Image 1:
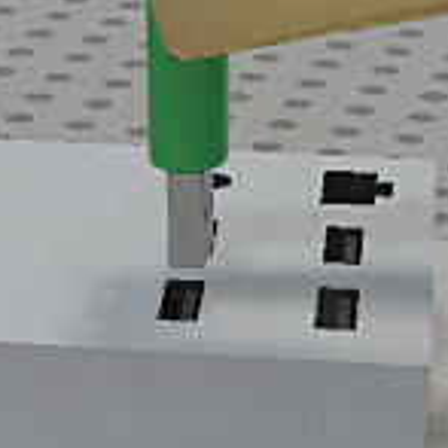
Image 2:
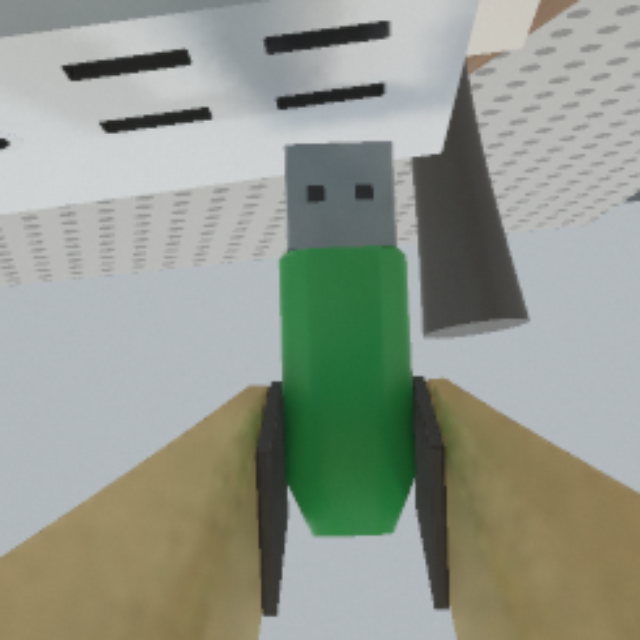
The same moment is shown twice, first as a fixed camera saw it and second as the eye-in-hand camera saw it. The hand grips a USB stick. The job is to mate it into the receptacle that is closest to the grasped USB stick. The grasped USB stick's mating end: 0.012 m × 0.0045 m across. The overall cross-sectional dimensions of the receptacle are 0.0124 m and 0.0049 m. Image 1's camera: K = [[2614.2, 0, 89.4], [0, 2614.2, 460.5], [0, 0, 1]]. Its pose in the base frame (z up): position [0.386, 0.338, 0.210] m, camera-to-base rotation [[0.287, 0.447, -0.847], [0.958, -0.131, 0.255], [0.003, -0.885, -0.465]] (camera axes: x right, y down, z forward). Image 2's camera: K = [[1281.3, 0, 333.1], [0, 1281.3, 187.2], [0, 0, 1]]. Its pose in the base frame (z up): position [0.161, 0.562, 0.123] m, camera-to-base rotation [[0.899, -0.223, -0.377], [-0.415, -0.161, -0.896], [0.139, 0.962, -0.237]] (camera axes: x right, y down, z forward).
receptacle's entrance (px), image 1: [181, 300]
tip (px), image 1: [191, 253]
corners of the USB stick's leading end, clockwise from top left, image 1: [177, 239], [213, 239], [205, 268], [167, 268]
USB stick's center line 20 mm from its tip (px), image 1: [188, 92]
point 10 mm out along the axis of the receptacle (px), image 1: [183, 224]
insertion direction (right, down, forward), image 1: [0.00, 0.89, 0.47]
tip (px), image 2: [338, 146]
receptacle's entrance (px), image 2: [330, 96]
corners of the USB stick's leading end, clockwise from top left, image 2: [283, 144], [392, 140], [391, 149], [285, 153]
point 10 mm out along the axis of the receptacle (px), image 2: [343, 180]
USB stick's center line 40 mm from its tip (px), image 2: [352, 515]
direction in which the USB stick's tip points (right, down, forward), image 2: [-0.04, -0.98, 0.19]
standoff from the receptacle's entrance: 6 mm
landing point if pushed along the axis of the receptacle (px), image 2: [330, 93]
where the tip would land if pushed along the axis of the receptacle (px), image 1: [189, 300]
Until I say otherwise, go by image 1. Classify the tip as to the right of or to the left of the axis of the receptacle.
right
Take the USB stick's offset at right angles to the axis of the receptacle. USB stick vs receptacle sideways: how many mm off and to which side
1 mm, right
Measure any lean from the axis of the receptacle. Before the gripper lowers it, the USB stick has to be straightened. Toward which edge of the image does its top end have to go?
Right
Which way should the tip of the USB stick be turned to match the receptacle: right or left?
Left
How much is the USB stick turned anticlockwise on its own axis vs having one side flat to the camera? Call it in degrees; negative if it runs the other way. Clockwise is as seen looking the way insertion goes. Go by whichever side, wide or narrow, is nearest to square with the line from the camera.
-5
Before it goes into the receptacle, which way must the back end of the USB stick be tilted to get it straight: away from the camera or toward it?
The back end must be tilted 6° toward the camera.
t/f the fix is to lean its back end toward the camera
true
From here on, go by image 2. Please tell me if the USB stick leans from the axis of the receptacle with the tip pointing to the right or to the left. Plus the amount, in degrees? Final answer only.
right, 6 deg
